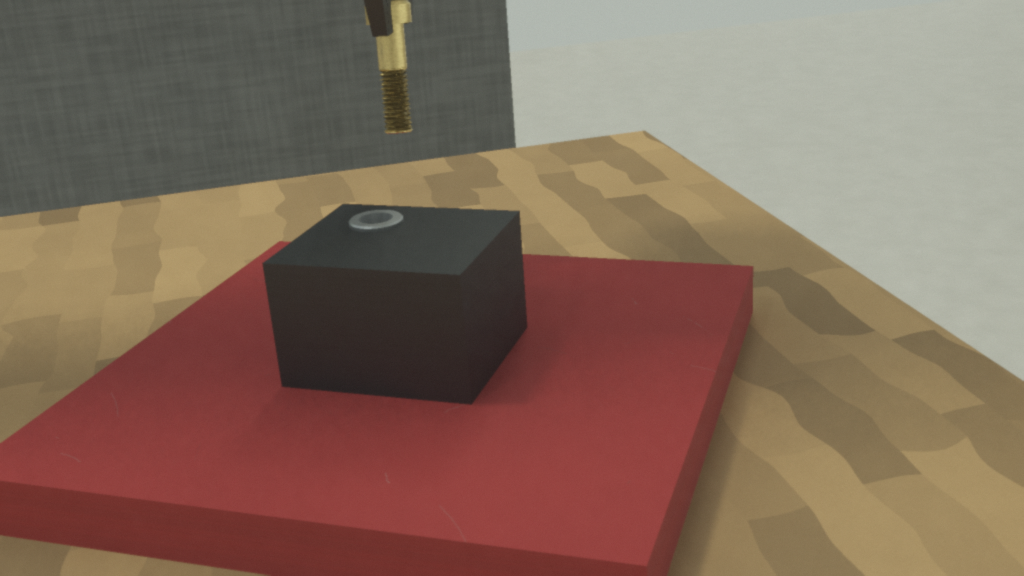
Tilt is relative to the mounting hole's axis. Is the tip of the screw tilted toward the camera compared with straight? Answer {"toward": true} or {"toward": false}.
{"toward": true}
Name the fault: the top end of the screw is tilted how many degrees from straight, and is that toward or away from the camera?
7 degrees away from the camera
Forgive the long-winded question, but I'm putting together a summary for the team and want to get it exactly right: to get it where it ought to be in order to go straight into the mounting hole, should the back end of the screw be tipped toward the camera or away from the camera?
Toward
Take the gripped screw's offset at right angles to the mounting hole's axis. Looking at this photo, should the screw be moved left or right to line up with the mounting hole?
It should be moved left.
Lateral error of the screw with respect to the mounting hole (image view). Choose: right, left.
Right
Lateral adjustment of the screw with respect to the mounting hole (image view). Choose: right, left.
Left
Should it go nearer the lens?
Yes
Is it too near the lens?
No
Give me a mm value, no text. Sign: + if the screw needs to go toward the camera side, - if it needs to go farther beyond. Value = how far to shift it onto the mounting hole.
41
